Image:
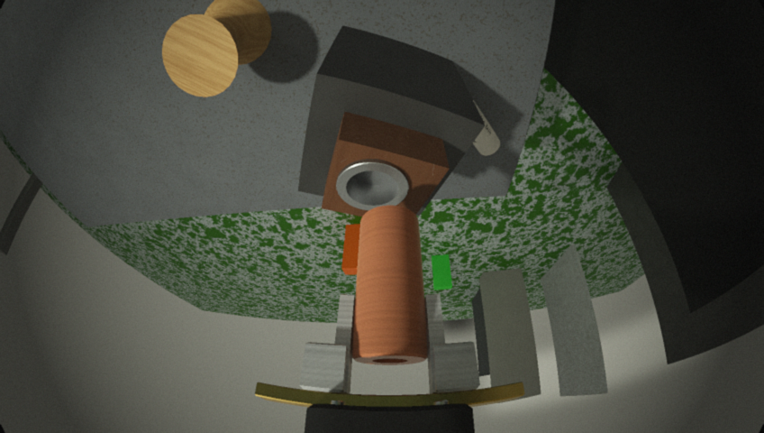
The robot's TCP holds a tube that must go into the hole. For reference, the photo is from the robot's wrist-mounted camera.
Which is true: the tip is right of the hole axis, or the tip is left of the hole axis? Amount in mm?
Right, 10 mm

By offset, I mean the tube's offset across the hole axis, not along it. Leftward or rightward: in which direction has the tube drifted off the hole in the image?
Rightward

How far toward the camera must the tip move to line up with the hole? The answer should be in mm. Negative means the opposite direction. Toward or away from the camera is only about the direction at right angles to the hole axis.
-2

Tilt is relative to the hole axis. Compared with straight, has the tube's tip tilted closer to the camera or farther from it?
Farther from the camera.

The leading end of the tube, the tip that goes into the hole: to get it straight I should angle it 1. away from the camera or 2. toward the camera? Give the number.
2
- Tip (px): (389, 224)
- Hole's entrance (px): (372, 189)
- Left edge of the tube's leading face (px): (360, 223)
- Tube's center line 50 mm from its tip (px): (390, 312)
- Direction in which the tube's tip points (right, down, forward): [0.01, -0.78, 0.62]
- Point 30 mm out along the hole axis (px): (370, 230)
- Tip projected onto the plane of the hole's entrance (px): (389, 187)
